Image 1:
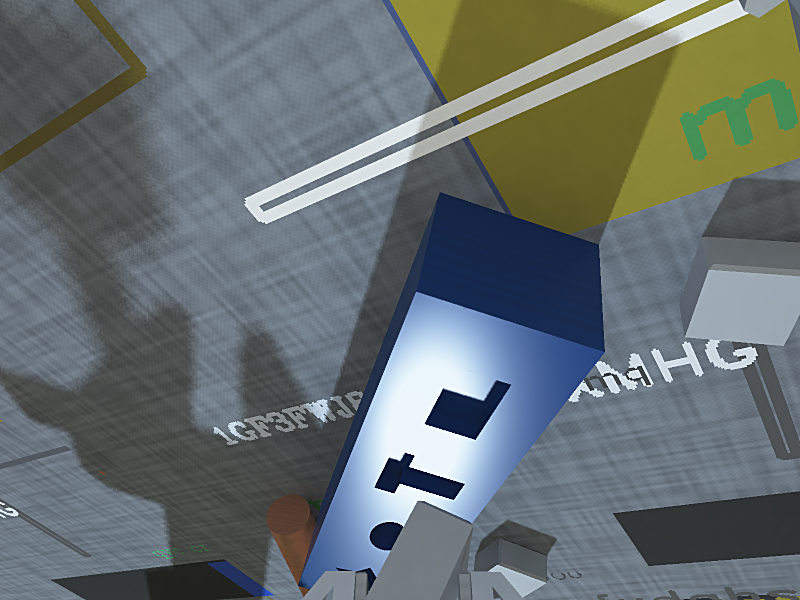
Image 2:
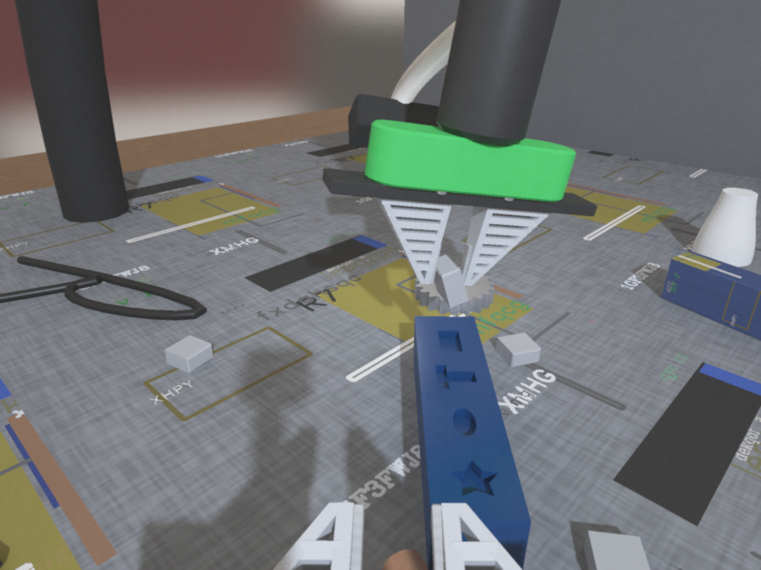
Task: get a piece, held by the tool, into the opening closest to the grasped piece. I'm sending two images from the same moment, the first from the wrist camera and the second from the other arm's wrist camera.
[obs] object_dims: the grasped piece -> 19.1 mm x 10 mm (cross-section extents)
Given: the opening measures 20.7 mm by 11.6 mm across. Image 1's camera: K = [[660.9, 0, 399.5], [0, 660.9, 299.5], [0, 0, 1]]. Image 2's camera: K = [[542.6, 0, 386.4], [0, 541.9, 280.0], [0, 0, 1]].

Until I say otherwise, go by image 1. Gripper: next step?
Swing the piece's rear end 17 degrees right, pivoting on its leading end. Roll it 16 degrees clockwise, as seen from its rear end. Move the piece 1.4 mm closer to the camera. Then push it straight in.
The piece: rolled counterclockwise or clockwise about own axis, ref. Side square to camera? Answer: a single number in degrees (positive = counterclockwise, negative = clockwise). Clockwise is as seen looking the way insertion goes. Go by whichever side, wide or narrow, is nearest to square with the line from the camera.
10
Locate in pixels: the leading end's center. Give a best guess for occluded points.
(445, 535)
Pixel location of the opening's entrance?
(465, 405)
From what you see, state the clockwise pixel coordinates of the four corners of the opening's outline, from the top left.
(454, 366), (511, 384), (475, 440), (424, 424)
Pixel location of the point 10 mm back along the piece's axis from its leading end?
(420, 587)
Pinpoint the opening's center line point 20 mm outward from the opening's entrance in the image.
(453, 493)
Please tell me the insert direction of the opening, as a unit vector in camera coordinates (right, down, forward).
[0.18, -0.69, 0.71]
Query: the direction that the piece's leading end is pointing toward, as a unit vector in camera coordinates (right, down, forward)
[0.45, -0.63, 0.63]
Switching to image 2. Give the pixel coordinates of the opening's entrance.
(449, 340)
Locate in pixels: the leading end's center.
(452, 297)
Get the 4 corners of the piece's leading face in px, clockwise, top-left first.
(439, 292), (453, 286), (466, 302), (451, 308)
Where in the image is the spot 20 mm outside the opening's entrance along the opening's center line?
(451, 308)
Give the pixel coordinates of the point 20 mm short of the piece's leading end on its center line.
(444, 264)
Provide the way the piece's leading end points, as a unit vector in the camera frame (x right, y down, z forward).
[0.27, 0.82, 0.50]
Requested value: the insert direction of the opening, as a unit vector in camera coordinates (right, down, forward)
[0.00, 0.90, 0.44]
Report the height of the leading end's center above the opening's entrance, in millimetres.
27.5 mm
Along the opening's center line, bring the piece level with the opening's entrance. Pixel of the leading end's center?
(449, 342)
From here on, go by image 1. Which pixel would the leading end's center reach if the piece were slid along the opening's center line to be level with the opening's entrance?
(462, 409)
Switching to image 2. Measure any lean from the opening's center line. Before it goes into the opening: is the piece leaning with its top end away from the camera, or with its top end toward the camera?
toward
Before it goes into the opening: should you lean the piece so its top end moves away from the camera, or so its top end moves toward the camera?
away
